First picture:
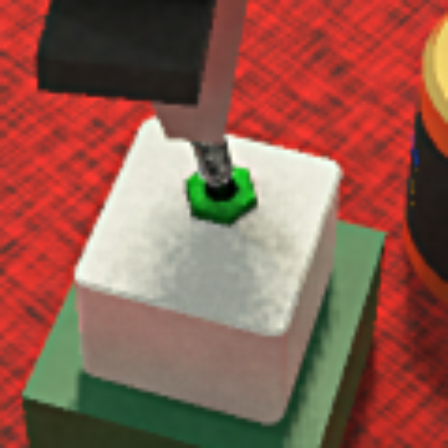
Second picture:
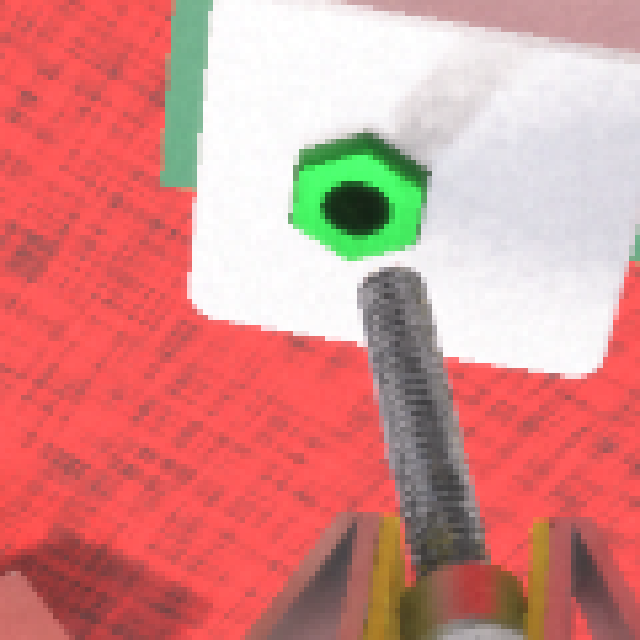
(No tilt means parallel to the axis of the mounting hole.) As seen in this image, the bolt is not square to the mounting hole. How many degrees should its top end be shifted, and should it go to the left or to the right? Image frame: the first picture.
6.7 degrees, to the right

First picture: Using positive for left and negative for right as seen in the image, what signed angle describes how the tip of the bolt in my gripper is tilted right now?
-6.7°

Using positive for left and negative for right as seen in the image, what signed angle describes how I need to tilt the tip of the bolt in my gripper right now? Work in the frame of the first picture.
6.7°

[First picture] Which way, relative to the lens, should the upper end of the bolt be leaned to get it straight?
Away from the lens

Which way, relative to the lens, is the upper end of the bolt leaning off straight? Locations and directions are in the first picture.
Toward the lens

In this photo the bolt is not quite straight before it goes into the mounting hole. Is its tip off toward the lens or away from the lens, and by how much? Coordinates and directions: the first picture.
Away from the lens, 13.7°

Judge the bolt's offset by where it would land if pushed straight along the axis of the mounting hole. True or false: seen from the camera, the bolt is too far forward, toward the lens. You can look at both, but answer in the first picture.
True
